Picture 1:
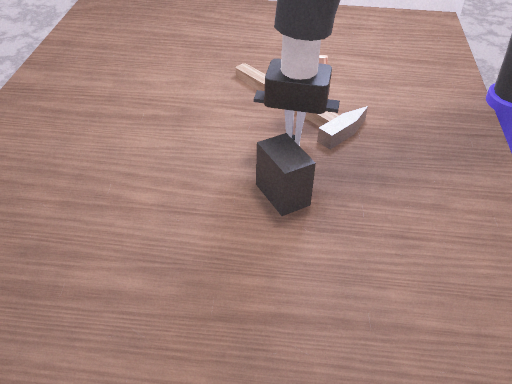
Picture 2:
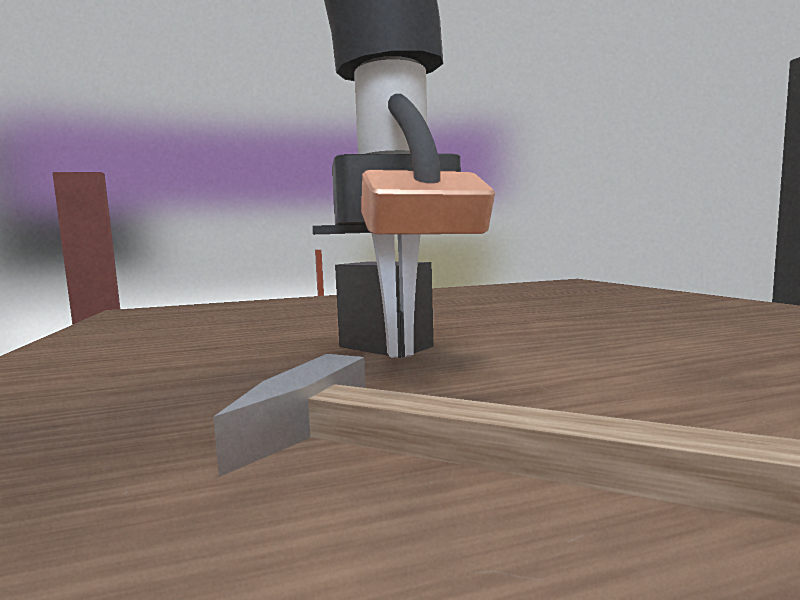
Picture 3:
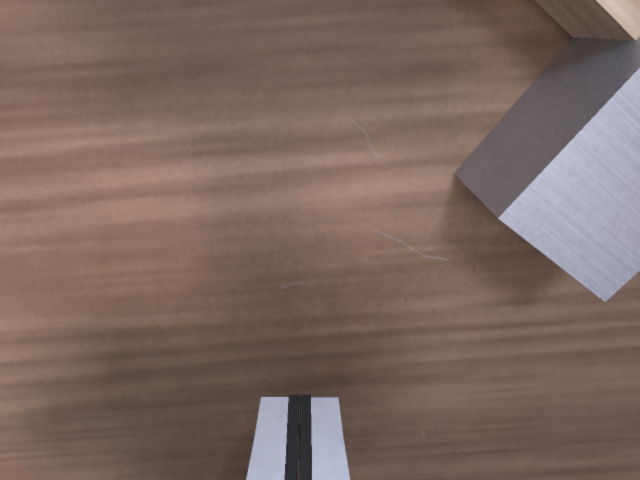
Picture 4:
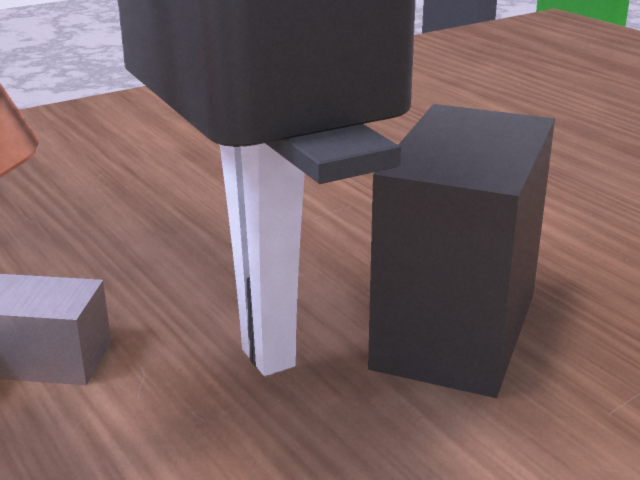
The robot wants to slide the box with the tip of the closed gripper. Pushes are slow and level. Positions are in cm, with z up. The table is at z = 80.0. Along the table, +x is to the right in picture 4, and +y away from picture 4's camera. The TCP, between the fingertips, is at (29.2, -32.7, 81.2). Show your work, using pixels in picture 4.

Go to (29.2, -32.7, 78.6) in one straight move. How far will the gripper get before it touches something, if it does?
Path of the gripper's tip: (268, 360) to (270, 420)
Height above the table: 1.2 cm to -1.4 cm
After 1.3 cm, a finger hits the table at (254, 393).
Answer: About 1.3 cm
